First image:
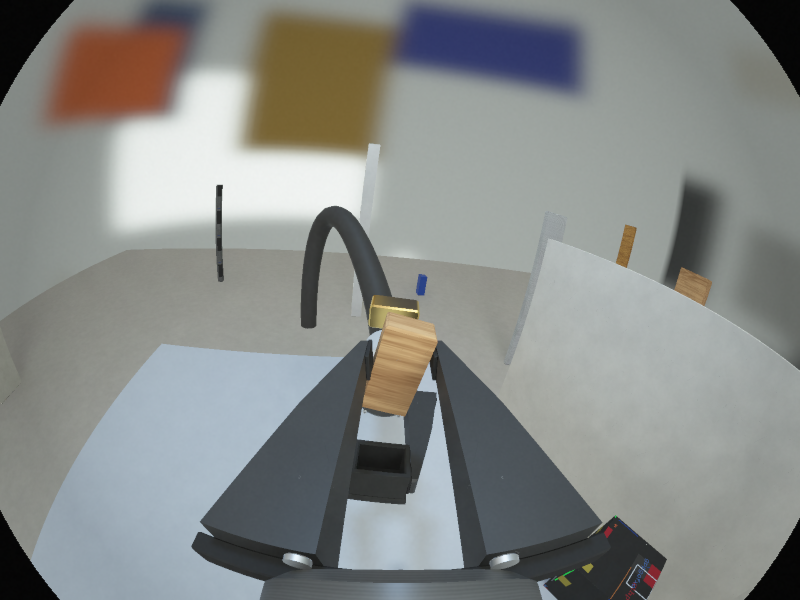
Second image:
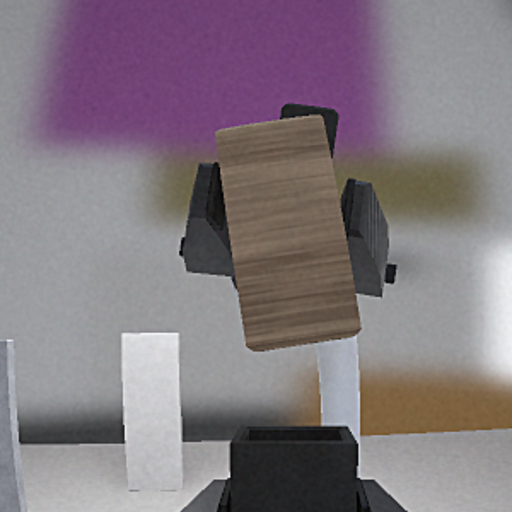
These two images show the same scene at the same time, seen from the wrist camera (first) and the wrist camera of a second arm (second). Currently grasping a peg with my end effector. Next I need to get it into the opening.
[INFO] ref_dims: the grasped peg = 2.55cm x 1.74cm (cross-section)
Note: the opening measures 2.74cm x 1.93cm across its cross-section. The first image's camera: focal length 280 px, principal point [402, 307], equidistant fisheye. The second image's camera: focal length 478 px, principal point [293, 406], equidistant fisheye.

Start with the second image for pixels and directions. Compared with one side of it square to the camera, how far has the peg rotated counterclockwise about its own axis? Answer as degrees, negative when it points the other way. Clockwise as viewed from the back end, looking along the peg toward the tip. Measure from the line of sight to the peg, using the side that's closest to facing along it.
1
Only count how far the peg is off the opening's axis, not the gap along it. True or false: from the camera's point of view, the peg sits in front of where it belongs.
True
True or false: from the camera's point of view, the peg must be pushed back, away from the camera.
True
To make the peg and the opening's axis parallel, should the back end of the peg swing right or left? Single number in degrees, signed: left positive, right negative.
-9
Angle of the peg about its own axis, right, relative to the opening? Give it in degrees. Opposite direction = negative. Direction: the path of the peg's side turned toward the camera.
0
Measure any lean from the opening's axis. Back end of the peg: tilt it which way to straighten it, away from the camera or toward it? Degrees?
Toward the camera, 2°
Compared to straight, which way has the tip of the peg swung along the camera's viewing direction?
Toward the camera
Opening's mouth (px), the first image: [381, 457]
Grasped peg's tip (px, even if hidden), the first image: [383, 402]
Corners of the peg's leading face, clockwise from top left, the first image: [365, 389], [402, 398], [402, 416], [362, 406]
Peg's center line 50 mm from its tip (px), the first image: [409, 332]
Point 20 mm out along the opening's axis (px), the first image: [384, 436]
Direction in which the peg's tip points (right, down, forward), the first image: [-0.29, 0.87, 0.39]
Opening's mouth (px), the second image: [293, 433]
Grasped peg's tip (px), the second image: [304, 344]
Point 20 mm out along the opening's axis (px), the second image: [293, 363]
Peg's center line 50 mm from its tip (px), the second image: [272, 149]
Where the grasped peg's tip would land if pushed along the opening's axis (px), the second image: [303, 450]
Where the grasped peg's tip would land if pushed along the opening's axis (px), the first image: [379, 431]
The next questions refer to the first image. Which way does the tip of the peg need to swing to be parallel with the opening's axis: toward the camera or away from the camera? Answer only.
Toward
